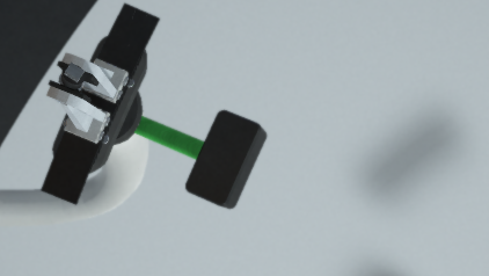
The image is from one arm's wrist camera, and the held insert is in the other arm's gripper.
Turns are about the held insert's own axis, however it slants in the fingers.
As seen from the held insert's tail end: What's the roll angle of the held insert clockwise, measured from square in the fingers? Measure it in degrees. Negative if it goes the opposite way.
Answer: -9.3
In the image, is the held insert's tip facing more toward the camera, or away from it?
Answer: Toward
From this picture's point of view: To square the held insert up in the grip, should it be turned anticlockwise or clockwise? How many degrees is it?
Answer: 9.3 degrees anticlockwise
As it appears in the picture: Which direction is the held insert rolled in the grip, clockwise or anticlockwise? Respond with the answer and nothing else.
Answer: Clockwise
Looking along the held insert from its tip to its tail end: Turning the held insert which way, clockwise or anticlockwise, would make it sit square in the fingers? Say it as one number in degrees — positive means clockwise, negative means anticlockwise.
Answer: -9.3
